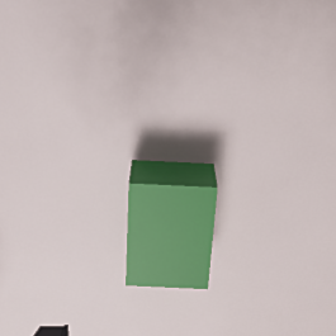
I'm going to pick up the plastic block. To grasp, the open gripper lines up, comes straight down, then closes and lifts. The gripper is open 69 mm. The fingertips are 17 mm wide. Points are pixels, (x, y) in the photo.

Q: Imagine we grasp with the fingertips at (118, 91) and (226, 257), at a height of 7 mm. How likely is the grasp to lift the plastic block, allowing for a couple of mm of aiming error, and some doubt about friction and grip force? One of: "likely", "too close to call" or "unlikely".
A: too close to call
